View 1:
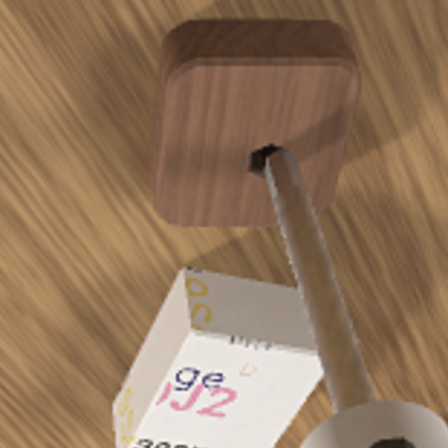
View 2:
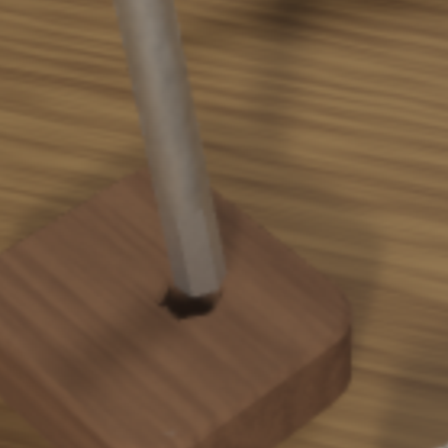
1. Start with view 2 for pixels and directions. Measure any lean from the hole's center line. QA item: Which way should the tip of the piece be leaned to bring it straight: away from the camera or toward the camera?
The tip should be leaned 8° away from the camera.

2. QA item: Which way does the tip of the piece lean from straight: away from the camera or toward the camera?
The tip leans 8° toward the camera.

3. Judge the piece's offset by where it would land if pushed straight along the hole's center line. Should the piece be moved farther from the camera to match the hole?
No

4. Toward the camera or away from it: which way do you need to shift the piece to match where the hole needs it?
Toward

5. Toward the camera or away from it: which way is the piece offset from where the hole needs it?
Away

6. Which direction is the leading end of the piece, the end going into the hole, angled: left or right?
right

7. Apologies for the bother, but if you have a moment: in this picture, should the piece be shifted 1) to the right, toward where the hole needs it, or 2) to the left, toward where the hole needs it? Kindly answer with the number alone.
2

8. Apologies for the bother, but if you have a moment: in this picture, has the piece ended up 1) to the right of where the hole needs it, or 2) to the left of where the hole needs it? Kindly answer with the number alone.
1

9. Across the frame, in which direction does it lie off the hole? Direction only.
right
